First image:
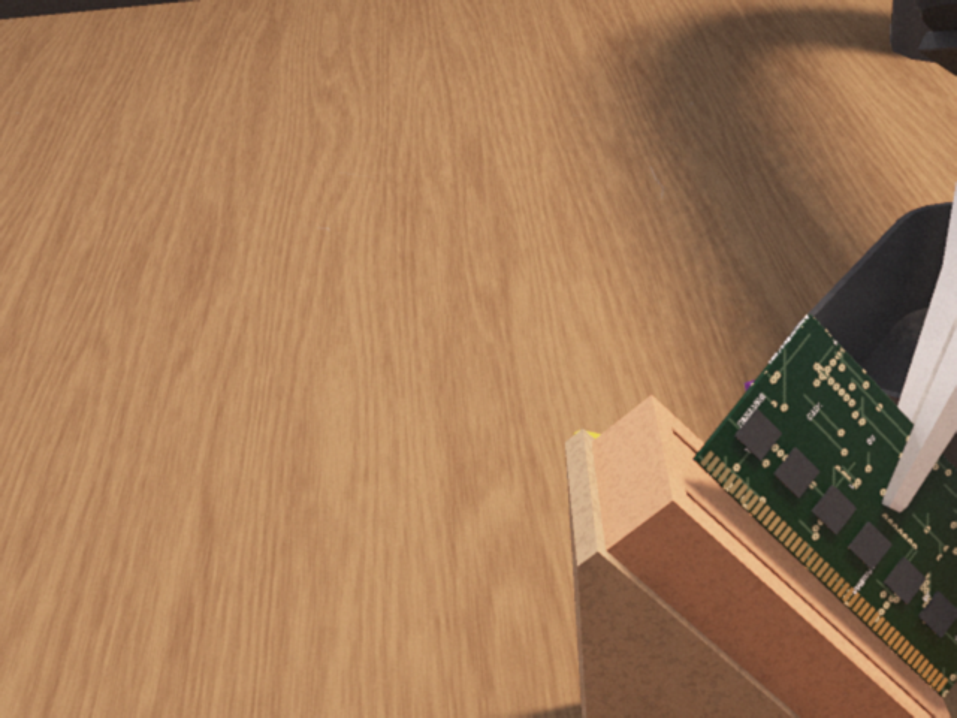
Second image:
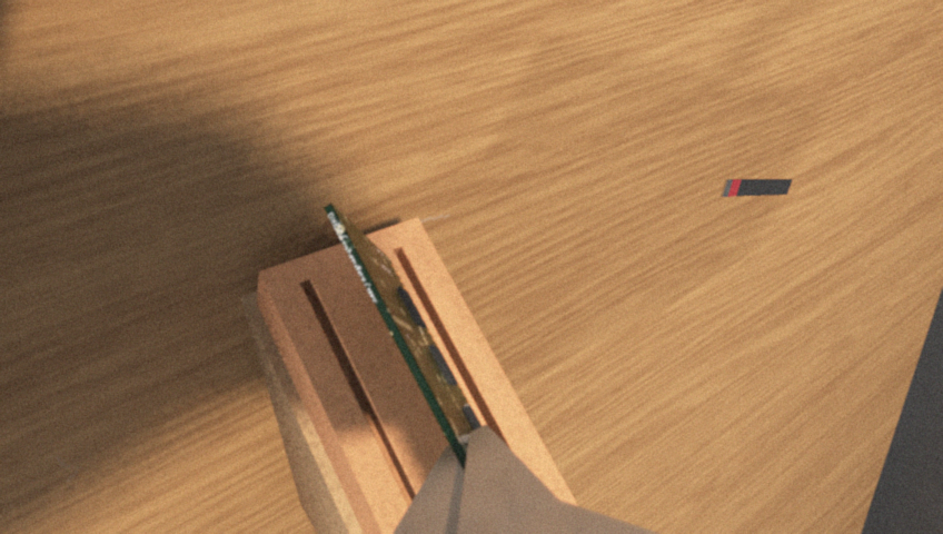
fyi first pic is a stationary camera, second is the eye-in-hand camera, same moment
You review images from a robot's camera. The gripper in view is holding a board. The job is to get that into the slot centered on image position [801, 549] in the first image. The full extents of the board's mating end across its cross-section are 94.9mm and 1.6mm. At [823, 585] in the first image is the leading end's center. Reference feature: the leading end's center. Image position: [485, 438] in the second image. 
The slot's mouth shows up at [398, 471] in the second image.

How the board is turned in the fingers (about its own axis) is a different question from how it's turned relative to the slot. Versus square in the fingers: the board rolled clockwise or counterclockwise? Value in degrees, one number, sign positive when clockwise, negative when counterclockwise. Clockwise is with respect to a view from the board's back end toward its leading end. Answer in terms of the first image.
-0.6
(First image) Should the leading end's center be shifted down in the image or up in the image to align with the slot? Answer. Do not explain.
Up
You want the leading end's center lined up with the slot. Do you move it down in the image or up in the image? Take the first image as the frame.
Up
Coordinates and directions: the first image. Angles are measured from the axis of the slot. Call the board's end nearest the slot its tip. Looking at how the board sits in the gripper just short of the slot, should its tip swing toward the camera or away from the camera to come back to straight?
Its tip should swing 24.1° away from the camera.
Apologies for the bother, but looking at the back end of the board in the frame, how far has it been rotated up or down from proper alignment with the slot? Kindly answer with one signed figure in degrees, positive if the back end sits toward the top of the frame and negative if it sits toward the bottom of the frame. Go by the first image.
+16.5°
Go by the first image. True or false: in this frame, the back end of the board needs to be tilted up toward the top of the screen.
False
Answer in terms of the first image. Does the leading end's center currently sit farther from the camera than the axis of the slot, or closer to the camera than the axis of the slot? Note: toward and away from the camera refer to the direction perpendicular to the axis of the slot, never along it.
Closer
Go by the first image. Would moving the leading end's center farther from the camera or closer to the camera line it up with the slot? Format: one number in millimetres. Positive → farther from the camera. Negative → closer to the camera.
17.1
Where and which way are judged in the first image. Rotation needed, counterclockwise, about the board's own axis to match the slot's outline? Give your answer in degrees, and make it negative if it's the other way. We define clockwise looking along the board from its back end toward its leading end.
-0.6
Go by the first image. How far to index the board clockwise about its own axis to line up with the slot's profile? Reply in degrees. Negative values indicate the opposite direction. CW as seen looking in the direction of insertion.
0.6
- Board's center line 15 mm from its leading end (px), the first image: [863, 533]
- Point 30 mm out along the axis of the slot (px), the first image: [903, 478]
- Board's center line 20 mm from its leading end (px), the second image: [473, 442]
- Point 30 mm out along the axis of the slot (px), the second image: [436, 443]
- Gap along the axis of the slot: 3.9 mm
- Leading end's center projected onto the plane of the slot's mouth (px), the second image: [479, 442]
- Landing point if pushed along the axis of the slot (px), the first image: [810, 594]
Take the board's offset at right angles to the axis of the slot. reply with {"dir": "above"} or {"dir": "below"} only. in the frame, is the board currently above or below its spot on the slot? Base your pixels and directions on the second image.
{"dir": "above"}
